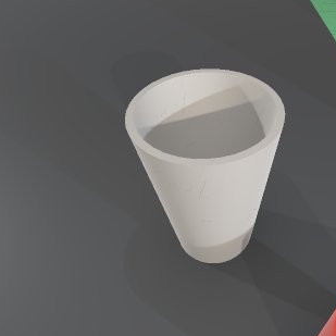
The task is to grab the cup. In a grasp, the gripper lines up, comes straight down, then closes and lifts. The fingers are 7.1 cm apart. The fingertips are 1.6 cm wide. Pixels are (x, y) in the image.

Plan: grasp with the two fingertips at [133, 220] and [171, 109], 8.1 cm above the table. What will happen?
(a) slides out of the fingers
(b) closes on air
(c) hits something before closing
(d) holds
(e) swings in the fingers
c
